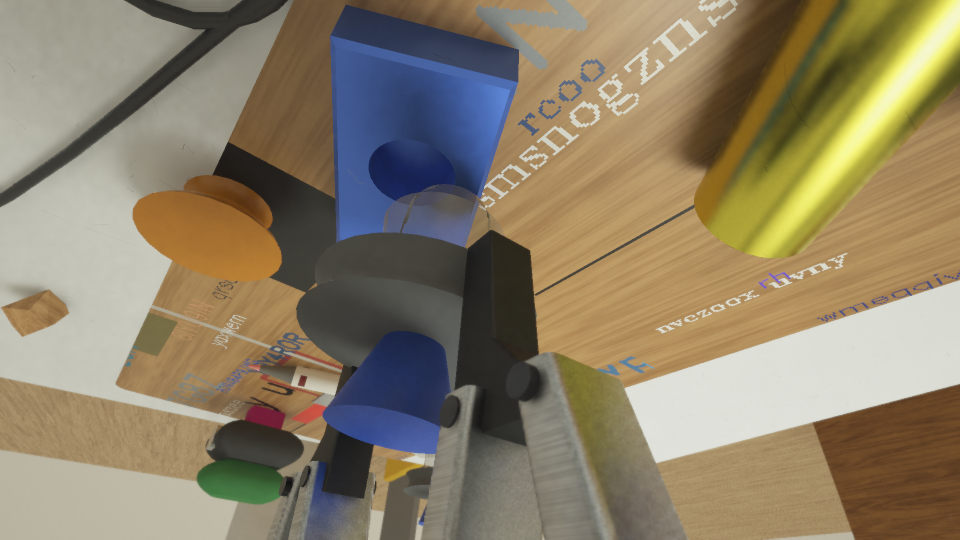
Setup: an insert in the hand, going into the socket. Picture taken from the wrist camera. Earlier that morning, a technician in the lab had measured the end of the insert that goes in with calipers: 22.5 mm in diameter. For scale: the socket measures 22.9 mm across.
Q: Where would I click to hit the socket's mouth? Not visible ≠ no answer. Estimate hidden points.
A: [412, 175]
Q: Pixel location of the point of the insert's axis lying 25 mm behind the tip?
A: [431, 285]
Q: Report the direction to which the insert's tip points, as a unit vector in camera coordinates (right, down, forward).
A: [0.17, -0.80, 0.58]
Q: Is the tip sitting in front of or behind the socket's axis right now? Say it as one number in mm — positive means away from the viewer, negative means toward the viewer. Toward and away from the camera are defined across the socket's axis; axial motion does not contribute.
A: +6.5
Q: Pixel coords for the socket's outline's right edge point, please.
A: [454, 183]
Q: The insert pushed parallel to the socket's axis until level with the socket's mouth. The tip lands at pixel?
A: [453, 200]
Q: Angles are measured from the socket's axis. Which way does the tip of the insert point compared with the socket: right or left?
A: Right
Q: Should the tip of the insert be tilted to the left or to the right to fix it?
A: The tip should be tilted to the left.
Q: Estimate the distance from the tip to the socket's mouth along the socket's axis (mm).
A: 3.8
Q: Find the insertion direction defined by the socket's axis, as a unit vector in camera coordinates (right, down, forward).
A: [0.06, -0.80, 0.60]
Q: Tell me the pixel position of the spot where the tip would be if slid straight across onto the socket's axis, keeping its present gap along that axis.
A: [410, 185]
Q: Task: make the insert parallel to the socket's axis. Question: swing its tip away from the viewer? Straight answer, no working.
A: yes
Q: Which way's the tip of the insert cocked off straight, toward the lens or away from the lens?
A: Toward
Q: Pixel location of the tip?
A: [451, 210]
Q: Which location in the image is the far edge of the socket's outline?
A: [408, 204]
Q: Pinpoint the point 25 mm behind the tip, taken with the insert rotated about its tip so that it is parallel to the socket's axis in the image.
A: [441, 286]
